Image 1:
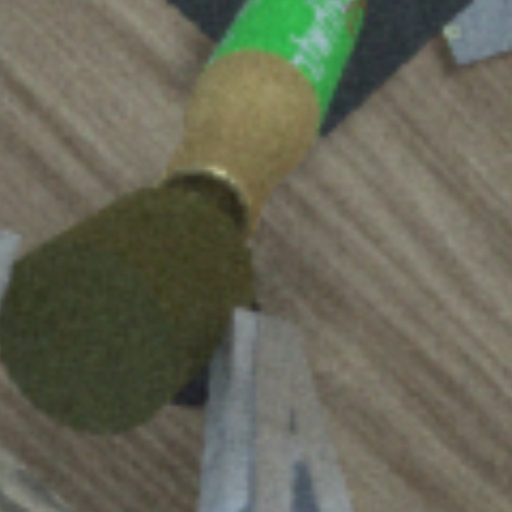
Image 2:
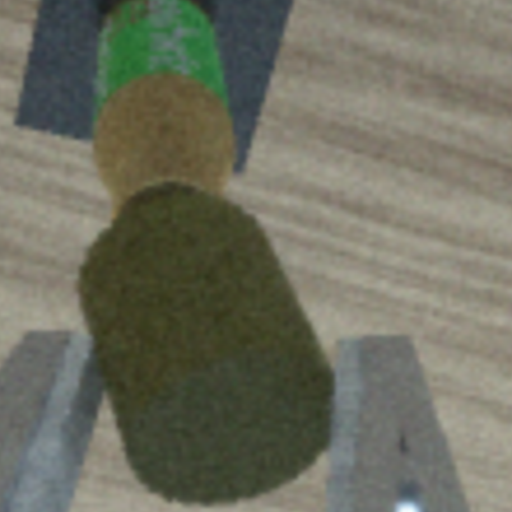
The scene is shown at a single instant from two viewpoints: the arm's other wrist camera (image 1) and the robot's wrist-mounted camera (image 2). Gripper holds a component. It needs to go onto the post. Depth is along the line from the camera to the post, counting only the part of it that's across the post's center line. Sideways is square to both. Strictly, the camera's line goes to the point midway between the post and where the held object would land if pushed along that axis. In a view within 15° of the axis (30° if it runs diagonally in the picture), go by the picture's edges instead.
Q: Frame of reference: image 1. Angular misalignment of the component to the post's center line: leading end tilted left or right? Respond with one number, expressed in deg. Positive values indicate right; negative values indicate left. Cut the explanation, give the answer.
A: 12
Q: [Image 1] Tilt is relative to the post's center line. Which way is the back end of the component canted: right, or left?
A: It's canted left.
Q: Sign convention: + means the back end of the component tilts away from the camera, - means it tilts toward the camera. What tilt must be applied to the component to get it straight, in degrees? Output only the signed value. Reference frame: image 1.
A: +13
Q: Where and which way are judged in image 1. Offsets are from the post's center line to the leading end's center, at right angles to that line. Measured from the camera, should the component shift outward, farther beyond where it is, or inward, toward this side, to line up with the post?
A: Inward
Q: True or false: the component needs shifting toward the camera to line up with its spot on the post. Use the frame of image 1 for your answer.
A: True
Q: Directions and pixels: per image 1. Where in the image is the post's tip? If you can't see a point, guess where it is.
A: (202, 213)
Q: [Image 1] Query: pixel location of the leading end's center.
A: (171, 271)
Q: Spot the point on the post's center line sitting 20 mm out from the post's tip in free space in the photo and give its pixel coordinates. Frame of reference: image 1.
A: (149, 314)
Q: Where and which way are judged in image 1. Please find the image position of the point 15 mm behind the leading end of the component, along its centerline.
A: (114, 316)
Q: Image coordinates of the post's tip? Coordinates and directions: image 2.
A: (170, 234)
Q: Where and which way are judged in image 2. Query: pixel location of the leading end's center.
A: (174, 273)
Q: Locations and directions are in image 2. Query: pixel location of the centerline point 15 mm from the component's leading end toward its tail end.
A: (215, 376)
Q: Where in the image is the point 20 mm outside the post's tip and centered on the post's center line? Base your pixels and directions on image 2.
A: (178, 329)
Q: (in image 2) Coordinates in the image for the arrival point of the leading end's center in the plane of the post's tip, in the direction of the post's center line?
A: (170, 225)
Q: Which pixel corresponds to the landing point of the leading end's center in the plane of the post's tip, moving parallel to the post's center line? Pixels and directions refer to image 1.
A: (198, 219)
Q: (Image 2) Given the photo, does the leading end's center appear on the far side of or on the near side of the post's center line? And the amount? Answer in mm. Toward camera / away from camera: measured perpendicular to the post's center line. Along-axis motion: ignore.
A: 1.1 mm to the near side
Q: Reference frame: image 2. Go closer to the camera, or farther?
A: Farther.
